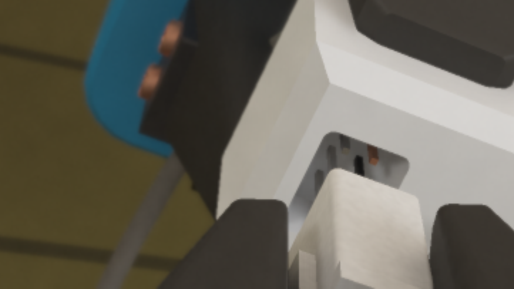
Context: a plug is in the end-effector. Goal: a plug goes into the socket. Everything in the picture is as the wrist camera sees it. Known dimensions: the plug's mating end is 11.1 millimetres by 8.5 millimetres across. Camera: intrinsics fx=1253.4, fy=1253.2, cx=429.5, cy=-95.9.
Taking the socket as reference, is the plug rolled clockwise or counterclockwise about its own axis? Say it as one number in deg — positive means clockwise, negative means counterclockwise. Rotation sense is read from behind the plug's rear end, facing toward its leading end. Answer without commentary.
0
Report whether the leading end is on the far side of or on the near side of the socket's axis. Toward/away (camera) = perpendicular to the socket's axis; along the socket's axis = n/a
near side
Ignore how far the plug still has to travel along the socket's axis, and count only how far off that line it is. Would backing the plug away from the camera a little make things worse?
No
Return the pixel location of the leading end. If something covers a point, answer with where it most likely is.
[350, 231]
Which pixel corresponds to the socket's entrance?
[345, 194]
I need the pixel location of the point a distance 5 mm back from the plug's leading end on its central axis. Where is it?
[353, 265]
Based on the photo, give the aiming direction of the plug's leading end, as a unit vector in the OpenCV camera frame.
[-0.11, -0.32, 0.94]
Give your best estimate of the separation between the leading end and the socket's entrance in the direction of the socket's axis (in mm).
11.0 mm
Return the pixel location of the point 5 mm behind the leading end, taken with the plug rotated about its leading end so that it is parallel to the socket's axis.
[353, 265]
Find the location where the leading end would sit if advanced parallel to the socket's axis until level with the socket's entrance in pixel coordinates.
[345, 166]
